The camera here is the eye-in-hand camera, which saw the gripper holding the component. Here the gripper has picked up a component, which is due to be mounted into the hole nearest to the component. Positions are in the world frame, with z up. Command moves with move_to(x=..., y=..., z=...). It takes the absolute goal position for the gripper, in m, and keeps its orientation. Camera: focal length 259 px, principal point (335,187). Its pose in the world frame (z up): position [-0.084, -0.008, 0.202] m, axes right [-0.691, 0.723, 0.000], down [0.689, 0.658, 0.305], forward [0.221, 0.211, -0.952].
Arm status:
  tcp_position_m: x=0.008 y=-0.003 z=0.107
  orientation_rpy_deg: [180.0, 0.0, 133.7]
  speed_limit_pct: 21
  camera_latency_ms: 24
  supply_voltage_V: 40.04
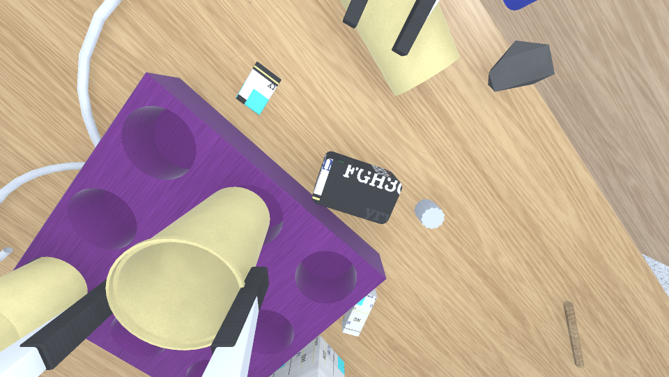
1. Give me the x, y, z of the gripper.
x=0.008 y=-0.003 z=0.107

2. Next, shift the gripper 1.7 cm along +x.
move_to(x=0.025, y=-0.003, z=0.107)

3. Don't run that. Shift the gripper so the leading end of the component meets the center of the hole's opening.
move_to(x=0.008, y=0.003, z=0.096)
